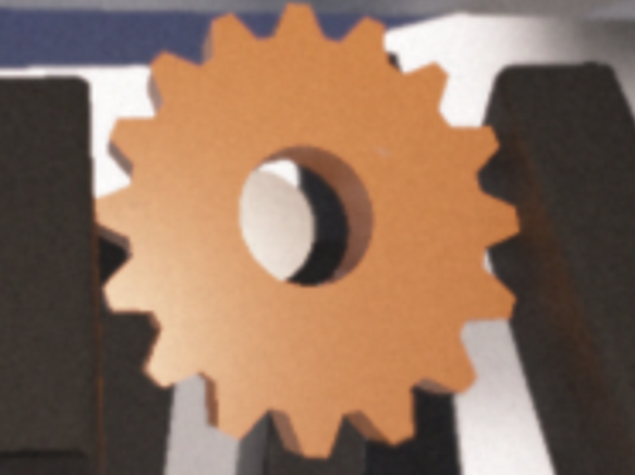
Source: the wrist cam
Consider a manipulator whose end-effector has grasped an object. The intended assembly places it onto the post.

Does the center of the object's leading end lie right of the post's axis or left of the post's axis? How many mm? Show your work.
Leading end at (287, 226), post at (258, 225)
Gap along the axis ≈ 1.4 mm
Pushed straight on, it lands at (285, 228)
Its miss has a component of 27.4 px right
Scale that way ≈ 9.88 px/mm
Offset = 27.4 / 9.88 = 2.8 mm
Answer: right, 2.8 mm
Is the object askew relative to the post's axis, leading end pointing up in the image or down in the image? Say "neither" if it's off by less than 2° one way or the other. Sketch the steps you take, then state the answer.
Leading end at (287, 226)
10 mm back along its center line: (303, 216)
If it were straight, that would be at (303, 216)
The difference has a component of 0.0 px down in the image
At about 11.41 px/mm, that's 0.0 / 11.41 = 0.0 mm
Its rear end leans asin(0.0 / 10) = 0° that way
Answer: neither
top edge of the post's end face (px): (255, 168)
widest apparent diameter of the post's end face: 117 px
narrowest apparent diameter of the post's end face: 108 px
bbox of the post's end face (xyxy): [203, 168, 312, 284]
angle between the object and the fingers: 61°
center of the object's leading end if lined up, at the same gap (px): (260, 224)
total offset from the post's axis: 2.8 mm
